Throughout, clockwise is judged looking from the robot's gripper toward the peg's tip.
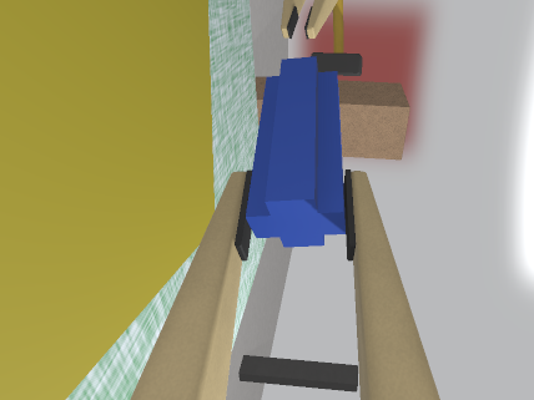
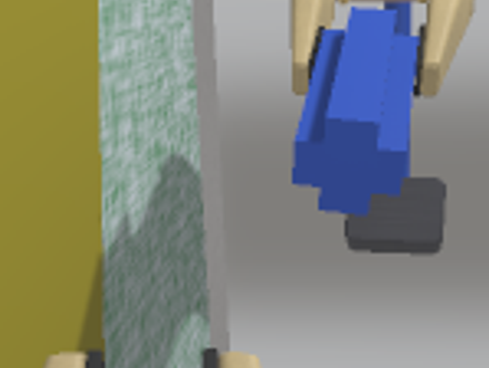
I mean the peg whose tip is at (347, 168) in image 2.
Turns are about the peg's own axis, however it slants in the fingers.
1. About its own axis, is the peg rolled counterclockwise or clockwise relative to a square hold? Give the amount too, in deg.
5° counterclockwise
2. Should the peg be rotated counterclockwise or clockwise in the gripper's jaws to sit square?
clockwise
